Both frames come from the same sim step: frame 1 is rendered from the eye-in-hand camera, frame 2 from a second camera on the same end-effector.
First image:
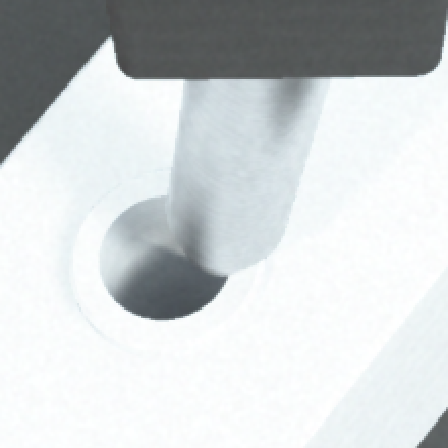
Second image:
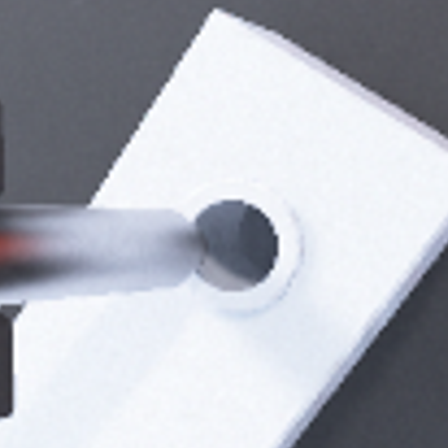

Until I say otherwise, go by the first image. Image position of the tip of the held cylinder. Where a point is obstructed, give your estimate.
[220, 242]
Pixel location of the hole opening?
[165, 257]
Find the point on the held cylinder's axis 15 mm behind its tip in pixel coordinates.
[240, 153]
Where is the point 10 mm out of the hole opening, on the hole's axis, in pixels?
[147, 195]
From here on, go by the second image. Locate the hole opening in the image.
[231, 245]
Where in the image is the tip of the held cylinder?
[185, 247]
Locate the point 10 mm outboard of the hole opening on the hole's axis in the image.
[208, 252]
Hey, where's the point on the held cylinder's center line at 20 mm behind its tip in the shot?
[93, 251]
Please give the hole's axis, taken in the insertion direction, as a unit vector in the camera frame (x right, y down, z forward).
[0.48, -0.07, 0.87]
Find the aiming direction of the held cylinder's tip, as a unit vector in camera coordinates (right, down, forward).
[0.65, -0.02, 0.76]
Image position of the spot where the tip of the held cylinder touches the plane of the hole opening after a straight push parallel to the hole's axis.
[192, 246]
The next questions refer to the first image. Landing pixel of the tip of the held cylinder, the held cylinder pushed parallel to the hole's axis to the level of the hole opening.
[223, 257]
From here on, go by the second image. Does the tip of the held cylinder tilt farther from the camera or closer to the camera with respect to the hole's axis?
Closer
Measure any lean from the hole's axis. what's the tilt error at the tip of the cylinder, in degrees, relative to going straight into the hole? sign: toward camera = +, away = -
+11°
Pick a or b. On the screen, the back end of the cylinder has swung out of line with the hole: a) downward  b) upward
b
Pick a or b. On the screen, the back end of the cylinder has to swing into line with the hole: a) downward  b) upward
a
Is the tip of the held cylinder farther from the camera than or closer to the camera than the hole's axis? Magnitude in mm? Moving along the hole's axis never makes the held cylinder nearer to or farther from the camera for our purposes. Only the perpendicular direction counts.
4.6 mm farther
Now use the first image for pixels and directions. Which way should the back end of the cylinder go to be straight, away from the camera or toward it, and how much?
Away from the camera, 6 degrees.
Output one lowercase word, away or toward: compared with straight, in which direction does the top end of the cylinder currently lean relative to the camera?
toward
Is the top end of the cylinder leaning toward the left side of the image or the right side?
Right side
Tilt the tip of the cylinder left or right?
Right
